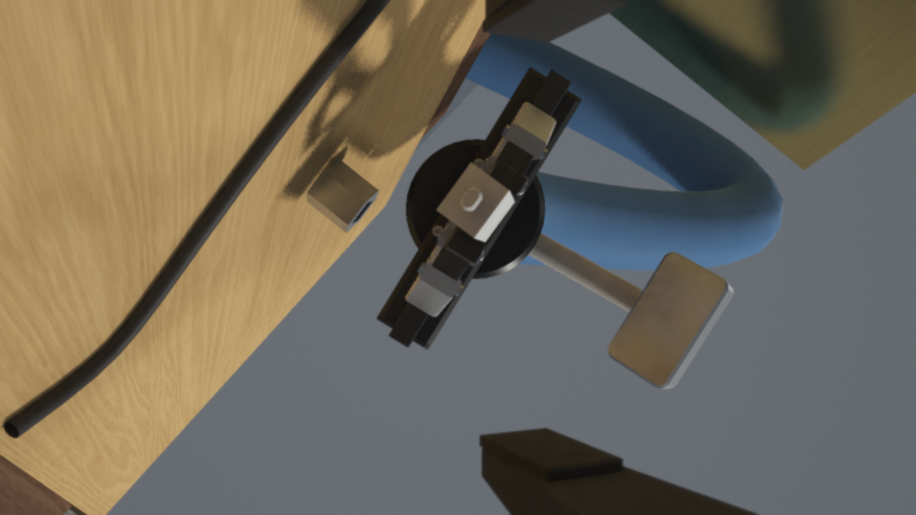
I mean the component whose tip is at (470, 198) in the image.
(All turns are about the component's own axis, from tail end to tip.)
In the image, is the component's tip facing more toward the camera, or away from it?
toward
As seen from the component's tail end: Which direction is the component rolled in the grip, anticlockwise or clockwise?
anticlockwise
